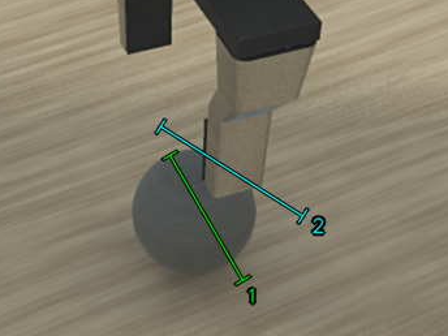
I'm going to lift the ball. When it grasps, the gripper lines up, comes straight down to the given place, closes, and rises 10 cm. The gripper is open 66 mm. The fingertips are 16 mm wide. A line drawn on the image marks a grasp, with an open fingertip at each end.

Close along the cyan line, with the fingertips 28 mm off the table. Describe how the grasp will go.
It slips out of the fingers as they lift.
